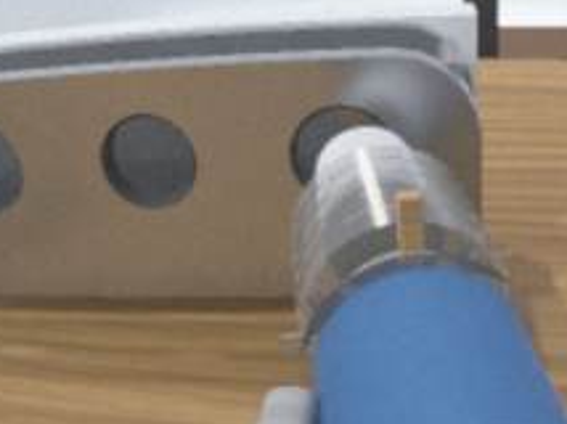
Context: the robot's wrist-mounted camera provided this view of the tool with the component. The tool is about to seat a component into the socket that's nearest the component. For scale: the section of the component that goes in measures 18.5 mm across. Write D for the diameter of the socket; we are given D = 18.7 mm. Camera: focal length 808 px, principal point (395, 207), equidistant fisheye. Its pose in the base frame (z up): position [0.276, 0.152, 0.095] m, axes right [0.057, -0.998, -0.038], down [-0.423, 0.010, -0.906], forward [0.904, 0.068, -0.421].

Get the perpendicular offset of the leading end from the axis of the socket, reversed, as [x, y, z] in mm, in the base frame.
[-0.1, 5.0, 0.2]

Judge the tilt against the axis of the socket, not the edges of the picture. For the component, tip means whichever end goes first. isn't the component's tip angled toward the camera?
no

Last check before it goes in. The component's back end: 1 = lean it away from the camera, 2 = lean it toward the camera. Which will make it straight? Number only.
1

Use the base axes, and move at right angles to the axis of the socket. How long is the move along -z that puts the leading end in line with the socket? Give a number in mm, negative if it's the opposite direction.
-0.2

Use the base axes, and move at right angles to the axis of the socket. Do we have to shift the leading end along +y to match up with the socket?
yes

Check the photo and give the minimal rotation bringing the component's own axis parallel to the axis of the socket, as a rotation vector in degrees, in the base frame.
[0, -1, -10]

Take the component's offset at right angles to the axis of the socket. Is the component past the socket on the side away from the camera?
No

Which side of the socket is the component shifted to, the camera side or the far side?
The camera side, 1.1 mm.

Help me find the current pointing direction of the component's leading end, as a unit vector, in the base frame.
[0.98, 0.19, -0.03]

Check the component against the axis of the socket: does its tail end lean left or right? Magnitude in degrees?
8.9° right
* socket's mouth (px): (342, 156)
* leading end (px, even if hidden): (365, 174)
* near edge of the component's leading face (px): (374, 128)
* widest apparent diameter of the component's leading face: 96 px
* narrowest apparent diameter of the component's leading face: 89 px
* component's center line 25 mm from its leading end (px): (382, 231)
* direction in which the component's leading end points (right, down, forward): [-0.14, -0.39, 0.91]
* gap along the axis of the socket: 8.9 mm
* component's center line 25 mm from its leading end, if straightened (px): (355, 236)
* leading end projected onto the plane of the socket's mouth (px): (368, 156)
